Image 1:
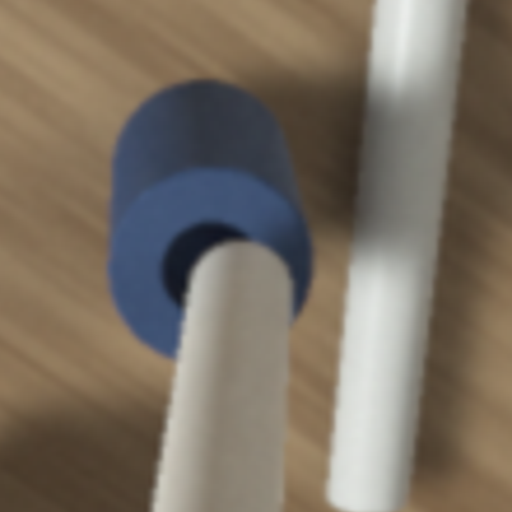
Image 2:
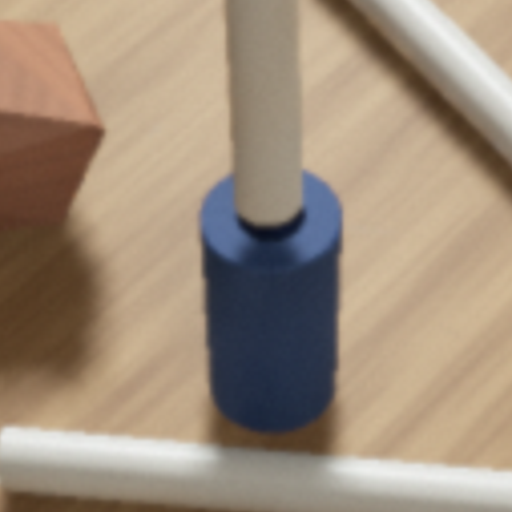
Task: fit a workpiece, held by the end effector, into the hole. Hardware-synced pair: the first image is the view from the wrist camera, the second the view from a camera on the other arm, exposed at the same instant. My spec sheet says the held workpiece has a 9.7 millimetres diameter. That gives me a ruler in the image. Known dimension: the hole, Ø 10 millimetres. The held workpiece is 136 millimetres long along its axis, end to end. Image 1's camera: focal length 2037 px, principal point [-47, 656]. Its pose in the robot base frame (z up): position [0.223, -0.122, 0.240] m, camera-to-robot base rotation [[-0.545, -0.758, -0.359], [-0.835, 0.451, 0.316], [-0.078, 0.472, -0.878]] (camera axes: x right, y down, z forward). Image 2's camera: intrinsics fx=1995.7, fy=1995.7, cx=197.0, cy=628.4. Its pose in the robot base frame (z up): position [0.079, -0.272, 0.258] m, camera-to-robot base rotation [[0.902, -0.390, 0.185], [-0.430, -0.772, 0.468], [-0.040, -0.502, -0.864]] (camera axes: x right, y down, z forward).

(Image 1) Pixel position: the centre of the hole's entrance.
[210, 269]

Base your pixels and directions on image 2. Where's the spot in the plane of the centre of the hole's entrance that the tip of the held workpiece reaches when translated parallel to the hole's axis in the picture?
[268, 230]

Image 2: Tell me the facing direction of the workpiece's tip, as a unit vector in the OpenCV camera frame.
[0.05, 0.57, 0.82]

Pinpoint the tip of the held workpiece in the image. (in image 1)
[240, 290]

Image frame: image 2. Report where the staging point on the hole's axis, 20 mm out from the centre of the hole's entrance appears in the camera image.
[269, 115]

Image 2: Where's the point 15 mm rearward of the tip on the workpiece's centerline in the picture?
[265, 116]

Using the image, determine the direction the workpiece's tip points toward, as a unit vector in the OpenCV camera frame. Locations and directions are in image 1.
[0.16, -0.49, 0.86]

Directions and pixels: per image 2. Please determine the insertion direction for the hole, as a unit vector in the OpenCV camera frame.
[0.04, 0.50, 0.86]

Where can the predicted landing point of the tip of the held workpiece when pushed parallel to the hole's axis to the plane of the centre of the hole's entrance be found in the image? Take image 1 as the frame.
[237, 270]

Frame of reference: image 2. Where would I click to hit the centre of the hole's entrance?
[270, 215]

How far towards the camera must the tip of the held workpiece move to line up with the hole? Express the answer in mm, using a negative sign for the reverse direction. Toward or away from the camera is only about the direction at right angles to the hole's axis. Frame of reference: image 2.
-2.7

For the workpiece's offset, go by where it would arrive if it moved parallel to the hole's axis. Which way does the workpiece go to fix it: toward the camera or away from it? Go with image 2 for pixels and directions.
Away from the camera, 2.7 mm.

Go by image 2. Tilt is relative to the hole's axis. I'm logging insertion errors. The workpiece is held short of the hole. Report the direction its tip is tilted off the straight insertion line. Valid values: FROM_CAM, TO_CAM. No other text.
TO_CAM

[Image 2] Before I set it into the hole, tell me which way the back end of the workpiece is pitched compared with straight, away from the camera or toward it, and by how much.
Away from the camera by 5°

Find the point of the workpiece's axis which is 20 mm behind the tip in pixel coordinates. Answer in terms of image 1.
[233, 364]

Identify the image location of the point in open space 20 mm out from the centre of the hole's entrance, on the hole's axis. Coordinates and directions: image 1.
[217, 336]

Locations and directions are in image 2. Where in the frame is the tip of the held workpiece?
[268, 199]

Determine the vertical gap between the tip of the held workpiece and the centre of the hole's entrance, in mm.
6.3
